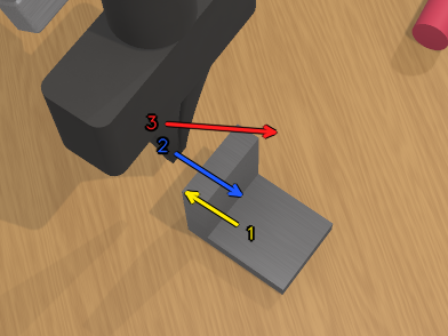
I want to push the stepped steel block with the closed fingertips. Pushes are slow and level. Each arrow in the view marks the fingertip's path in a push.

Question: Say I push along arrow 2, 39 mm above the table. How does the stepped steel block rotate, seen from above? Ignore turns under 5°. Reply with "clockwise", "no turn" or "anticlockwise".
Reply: no turn
